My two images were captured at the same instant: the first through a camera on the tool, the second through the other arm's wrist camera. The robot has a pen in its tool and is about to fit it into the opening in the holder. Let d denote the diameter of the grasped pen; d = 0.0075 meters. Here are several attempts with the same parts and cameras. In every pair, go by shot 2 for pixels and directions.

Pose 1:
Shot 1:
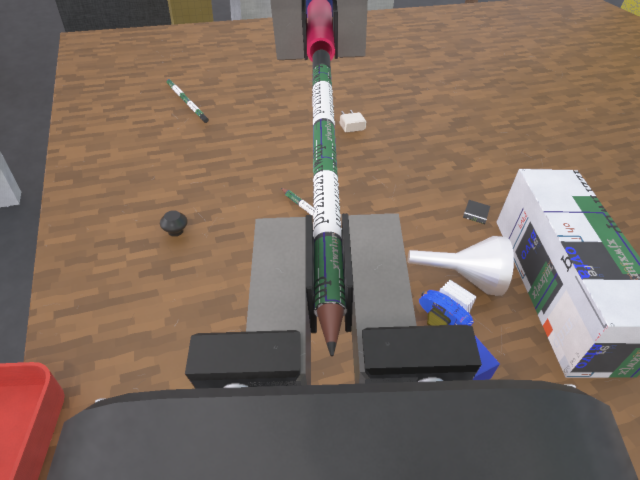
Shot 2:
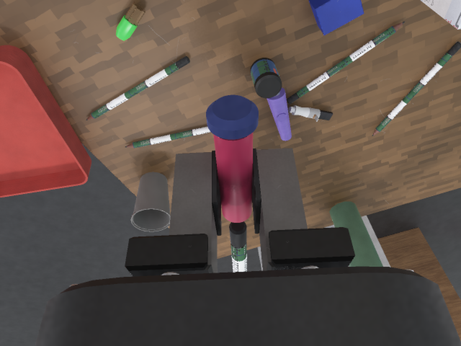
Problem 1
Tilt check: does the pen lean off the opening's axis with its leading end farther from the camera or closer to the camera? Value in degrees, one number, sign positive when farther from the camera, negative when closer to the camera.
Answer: 0
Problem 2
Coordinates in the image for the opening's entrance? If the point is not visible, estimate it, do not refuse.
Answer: (236, 209)
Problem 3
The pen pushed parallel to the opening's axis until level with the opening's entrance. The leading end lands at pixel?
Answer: (237, 213)

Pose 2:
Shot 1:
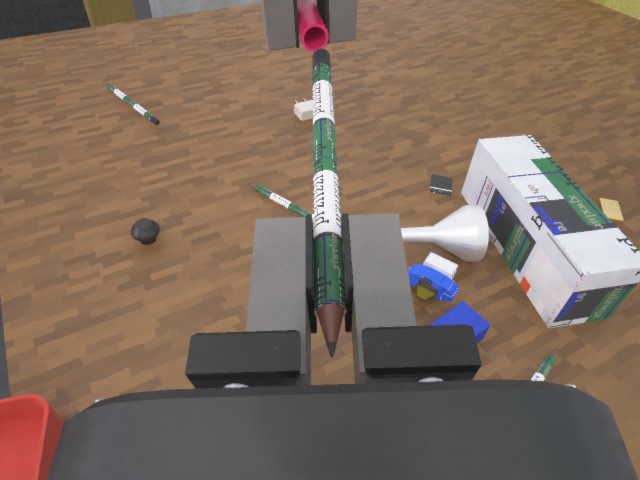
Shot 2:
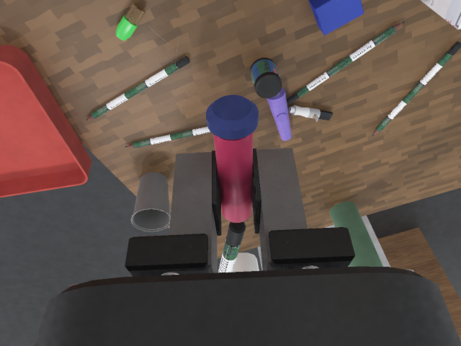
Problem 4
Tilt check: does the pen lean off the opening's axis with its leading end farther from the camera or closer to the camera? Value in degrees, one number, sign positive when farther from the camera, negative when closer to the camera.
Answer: 1
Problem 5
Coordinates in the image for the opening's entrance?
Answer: (236, 209)
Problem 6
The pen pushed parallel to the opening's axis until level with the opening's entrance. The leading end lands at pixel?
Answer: (236, 206)

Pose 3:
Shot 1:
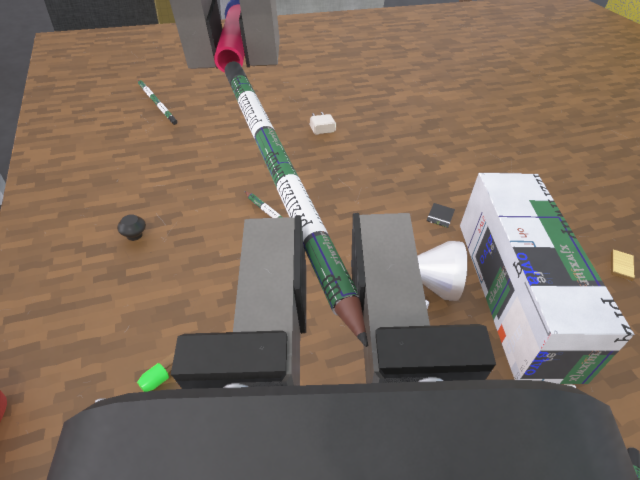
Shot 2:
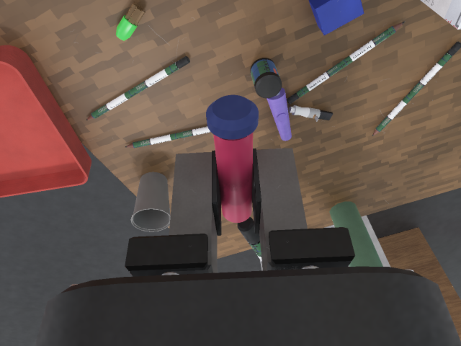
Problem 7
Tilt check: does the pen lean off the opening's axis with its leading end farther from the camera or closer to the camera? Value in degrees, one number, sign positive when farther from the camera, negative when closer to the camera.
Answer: 0
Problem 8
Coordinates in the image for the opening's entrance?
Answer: (236, 209)
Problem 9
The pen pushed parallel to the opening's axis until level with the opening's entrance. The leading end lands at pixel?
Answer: (244, 210)

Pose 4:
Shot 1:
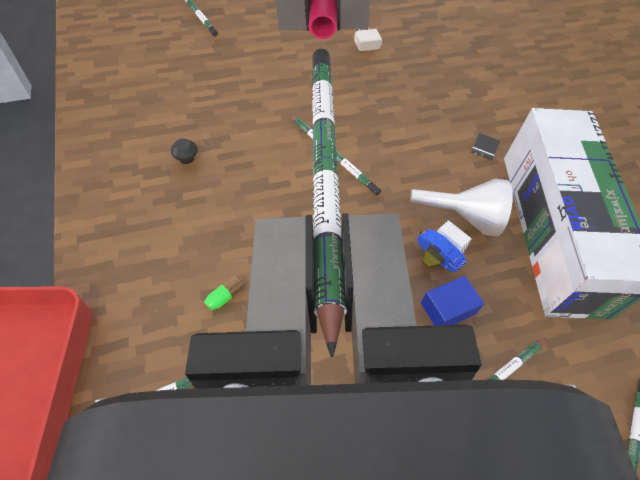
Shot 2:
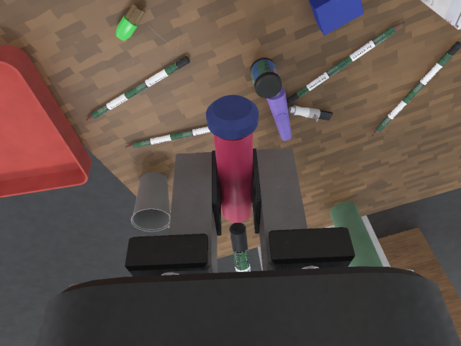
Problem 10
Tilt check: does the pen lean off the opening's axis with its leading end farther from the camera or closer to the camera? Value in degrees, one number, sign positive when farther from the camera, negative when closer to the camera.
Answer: 12
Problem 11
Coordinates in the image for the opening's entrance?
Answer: (236, 209)
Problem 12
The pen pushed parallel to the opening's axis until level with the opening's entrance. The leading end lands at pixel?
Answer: (236, 205)
